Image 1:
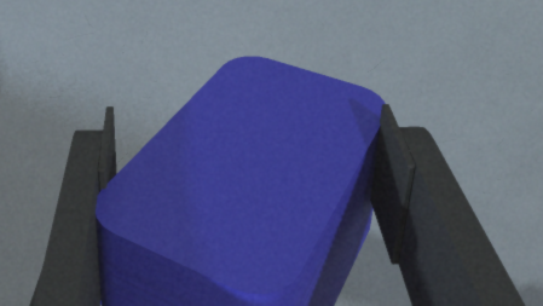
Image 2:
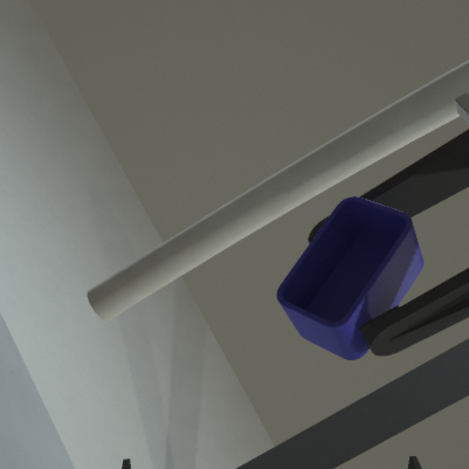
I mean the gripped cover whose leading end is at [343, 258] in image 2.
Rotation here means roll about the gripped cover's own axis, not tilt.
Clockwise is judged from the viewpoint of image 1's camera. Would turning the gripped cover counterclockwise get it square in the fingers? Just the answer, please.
yes
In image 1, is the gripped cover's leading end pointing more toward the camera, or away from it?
away
